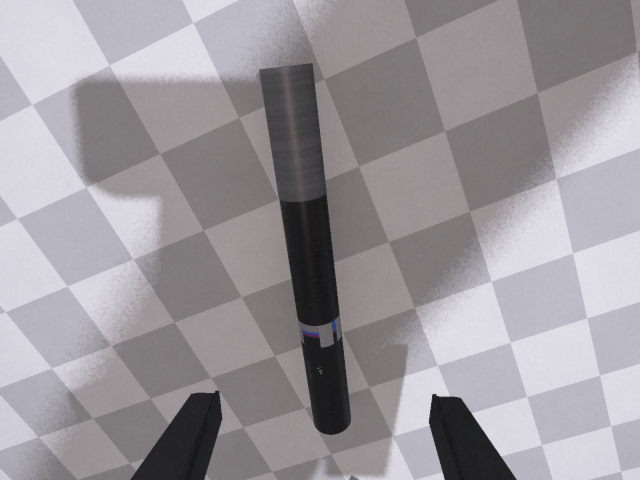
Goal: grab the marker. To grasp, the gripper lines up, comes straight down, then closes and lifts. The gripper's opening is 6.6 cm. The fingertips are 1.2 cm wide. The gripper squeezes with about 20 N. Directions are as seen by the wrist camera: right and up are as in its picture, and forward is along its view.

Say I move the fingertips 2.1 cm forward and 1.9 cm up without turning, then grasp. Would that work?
No.
